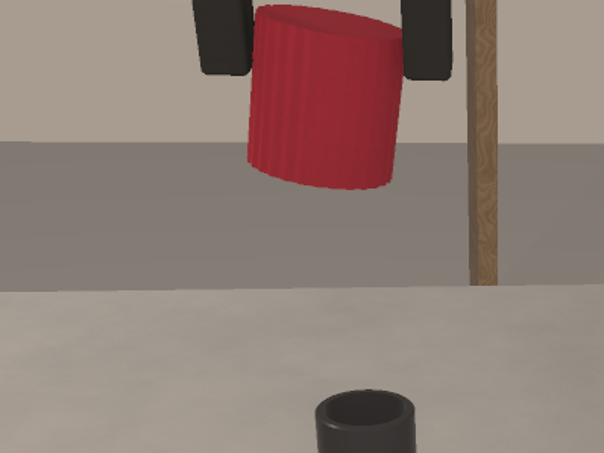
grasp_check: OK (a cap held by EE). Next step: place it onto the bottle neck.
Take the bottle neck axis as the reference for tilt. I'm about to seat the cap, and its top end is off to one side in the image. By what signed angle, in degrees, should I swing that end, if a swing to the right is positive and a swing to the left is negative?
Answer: -9°
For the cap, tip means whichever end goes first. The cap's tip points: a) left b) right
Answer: a
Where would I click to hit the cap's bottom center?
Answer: [320, 168]
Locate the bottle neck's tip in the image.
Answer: [365, 408]
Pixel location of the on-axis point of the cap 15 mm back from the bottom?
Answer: [328, 74]
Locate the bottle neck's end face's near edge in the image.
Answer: [366, 429]
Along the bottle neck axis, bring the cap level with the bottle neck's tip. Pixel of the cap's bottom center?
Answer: [336, 408]
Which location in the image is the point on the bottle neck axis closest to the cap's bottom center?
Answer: [351, 168]
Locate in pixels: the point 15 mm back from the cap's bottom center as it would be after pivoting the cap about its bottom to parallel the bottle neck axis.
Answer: [313, 73]
